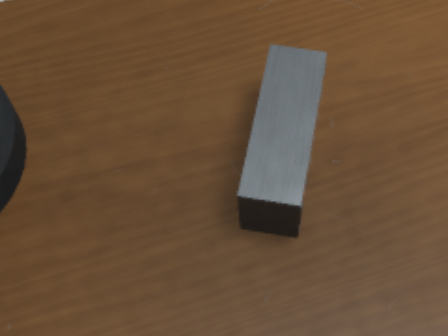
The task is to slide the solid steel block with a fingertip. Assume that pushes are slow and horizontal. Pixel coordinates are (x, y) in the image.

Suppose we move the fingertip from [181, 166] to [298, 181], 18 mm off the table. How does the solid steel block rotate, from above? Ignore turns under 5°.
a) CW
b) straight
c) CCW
c
